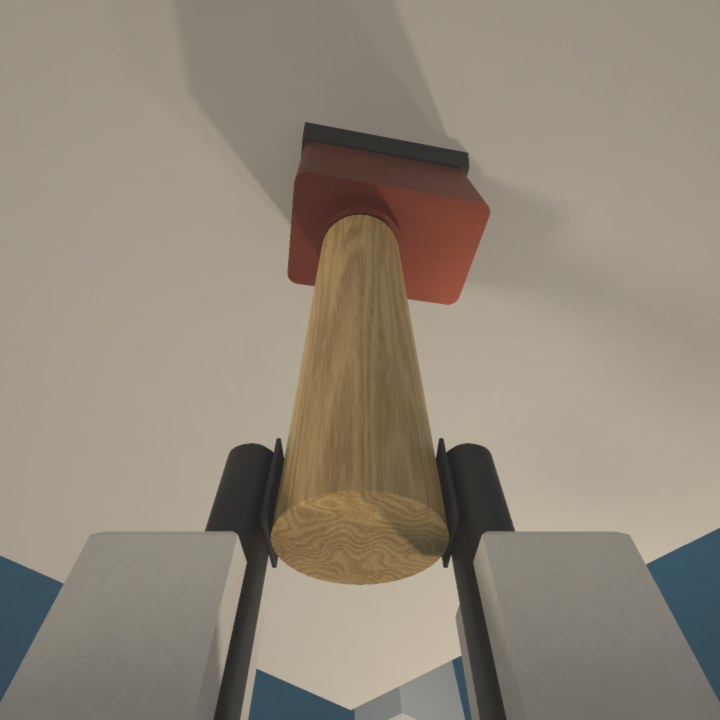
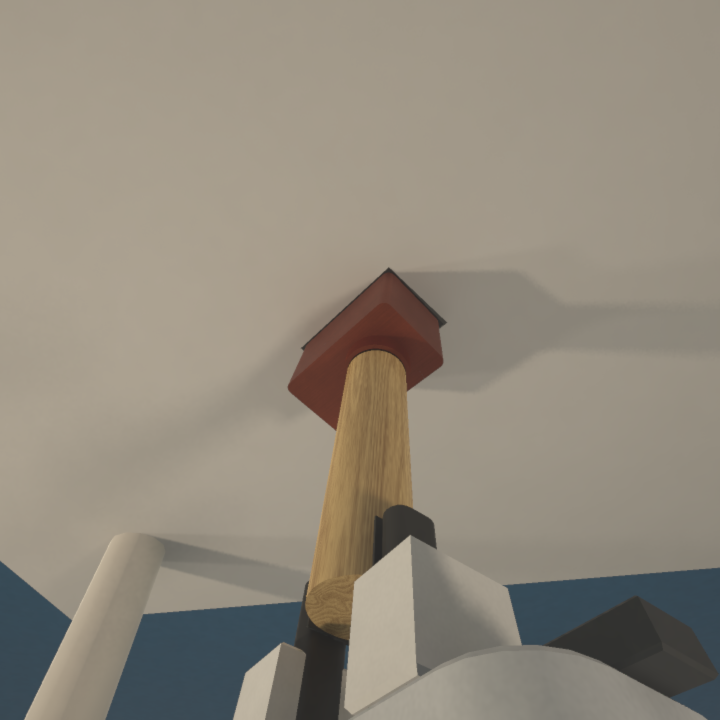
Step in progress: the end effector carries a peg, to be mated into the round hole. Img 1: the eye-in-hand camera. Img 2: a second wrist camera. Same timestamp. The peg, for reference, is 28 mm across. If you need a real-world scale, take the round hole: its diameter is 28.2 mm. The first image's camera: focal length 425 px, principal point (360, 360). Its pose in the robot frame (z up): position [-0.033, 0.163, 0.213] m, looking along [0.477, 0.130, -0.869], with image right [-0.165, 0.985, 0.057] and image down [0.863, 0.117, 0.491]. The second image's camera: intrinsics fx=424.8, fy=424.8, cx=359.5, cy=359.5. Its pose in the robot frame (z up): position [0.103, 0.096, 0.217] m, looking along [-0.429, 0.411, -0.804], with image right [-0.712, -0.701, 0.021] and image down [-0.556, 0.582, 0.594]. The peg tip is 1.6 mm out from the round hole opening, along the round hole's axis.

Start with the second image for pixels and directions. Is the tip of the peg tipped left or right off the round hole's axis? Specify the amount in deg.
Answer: 2° left
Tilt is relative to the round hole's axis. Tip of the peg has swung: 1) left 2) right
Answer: 1
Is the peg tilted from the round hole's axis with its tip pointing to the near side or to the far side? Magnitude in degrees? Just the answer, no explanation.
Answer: 1° to the far side
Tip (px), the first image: (360, 252)
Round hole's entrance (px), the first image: (359, 251)
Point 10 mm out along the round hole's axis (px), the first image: (360, 263)
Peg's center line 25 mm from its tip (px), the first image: (360, 285)
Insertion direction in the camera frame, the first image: [-0.03, -0.63, 0.77]
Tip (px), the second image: (376, 376)
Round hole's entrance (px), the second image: (376, 374)
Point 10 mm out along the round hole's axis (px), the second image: (374, 386)
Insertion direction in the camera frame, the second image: [0.10, -0.49, 0.87]
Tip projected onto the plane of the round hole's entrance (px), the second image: (376, 374)
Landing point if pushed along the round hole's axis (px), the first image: (359, 251)
